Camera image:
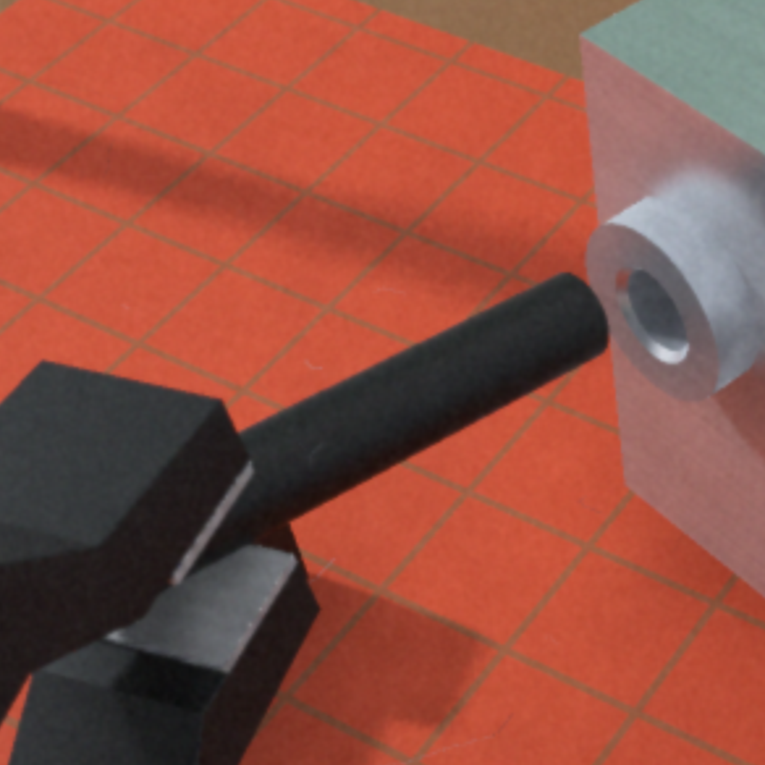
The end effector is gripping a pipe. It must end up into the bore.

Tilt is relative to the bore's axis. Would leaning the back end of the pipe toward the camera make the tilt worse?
Yes

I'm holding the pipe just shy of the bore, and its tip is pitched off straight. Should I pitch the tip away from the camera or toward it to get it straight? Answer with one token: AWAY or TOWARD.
TOWARD

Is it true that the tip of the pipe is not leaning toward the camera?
Yes

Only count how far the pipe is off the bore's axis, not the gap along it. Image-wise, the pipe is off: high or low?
High

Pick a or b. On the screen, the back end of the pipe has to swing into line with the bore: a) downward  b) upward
a

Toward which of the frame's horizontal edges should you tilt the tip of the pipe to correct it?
Toward the top edge
